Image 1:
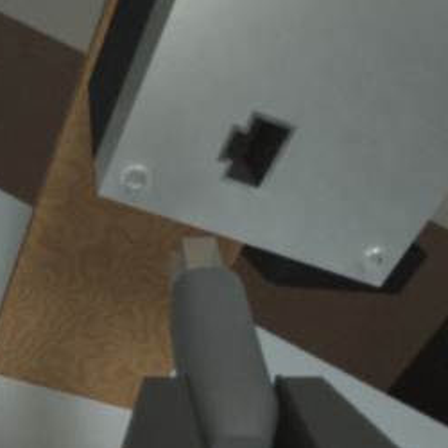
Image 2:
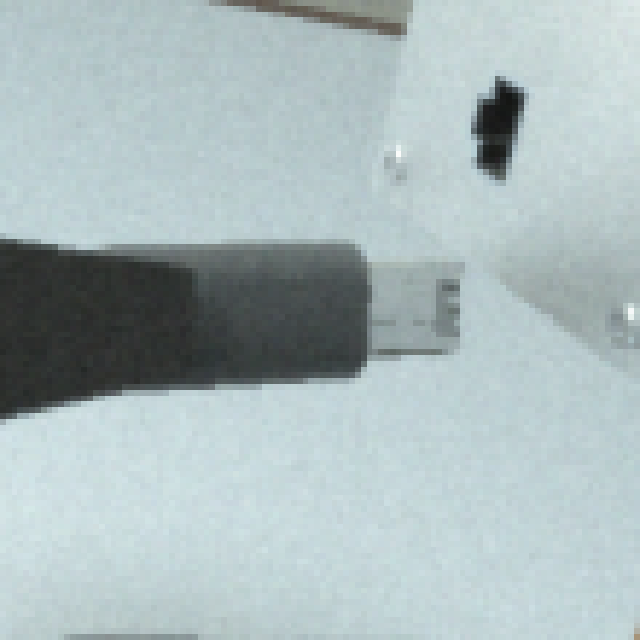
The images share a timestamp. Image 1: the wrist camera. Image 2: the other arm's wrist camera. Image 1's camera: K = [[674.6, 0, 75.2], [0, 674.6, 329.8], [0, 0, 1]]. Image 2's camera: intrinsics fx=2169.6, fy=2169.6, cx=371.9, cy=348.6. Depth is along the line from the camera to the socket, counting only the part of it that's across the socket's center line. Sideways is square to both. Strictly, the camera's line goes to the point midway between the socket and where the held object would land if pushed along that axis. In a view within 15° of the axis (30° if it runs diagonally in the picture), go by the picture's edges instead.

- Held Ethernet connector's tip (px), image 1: [195, 261]
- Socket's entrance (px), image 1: [257, 153]
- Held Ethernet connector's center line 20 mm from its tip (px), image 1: [207, 320]
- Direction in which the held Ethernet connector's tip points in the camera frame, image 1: [0.03, -0.61, 0.79]
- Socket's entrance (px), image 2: [500, 130]
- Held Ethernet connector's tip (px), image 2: [447, 305]
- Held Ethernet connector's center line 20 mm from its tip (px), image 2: [311, 311]
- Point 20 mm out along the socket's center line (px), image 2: [364, 123]
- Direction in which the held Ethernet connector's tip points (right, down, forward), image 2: [0.86, -0.05, 0.51]
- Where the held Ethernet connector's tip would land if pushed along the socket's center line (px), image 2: [450, 305]
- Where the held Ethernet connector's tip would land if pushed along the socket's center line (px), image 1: [195, 260]
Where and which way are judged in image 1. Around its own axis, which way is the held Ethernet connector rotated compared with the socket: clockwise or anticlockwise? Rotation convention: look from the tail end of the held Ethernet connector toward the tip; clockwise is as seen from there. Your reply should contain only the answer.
Anticlockwise
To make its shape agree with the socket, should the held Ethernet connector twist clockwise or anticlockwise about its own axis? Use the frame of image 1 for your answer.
Clockwise
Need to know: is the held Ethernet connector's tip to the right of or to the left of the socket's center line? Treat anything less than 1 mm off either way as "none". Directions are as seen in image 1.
Left
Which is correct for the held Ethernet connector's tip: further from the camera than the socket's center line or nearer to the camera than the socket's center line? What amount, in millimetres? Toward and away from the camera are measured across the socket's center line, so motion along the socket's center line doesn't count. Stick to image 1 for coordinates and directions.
Further, 16.0 mm
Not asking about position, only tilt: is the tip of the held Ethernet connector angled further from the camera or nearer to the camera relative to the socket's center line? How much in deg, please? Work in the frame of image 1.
Nearer, 1°
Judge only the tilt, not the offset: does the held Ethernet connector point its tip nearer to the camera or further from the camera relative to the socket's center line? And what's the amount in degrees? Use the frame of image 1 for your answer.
Nearer, 1°
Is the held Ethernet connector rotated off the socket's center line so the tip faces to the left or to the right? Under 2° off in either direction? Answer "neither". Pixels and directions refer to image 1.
Right
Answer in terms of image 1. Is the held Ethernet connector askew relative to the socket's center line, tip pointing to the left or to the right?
Right
